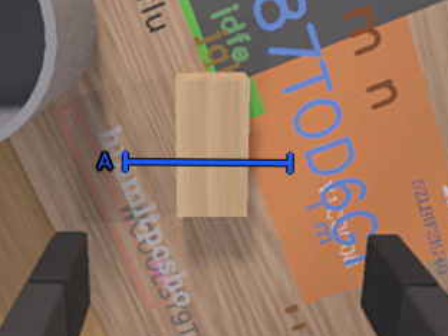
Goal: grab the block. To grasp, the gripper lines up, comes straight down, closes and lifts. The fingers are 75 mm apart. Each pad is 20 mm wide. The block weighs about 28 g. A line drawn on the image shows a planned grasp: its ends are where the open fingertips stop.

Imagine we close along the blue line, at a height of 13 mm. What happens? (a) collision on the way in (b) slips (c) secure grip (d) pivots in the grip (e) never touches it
c
